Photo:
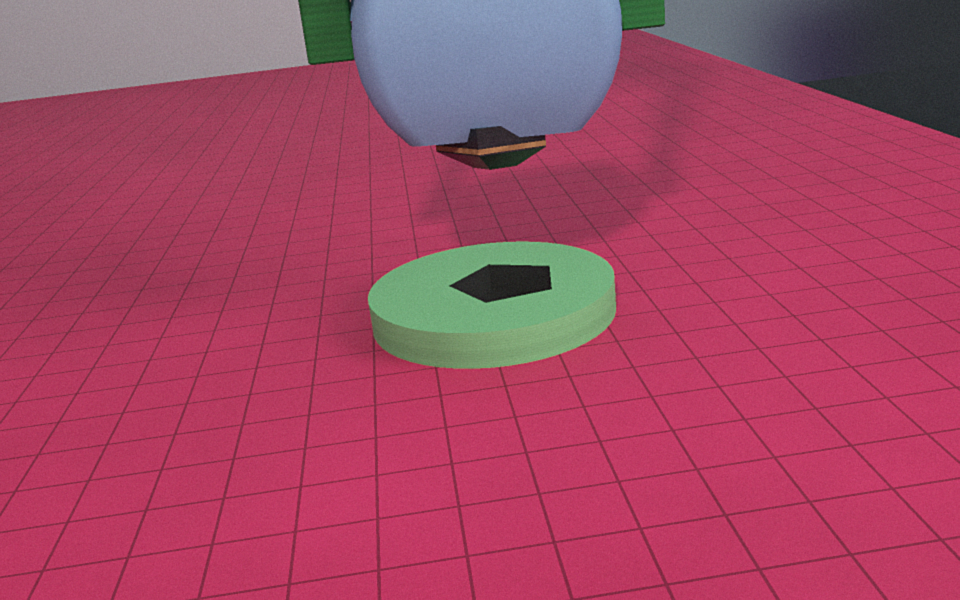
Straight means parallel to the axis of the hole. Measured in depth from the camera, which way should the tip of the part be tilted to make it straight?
Away from the camera
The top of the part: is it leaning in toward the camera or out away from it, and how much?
Out away from the camera, 4.3 degrees
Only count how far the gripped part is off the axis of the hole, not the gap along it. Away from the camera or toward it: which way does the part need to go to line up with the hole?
away
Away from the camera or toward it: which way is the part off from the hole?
toward
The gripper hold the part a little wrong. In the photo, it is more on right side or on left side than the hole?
Right side
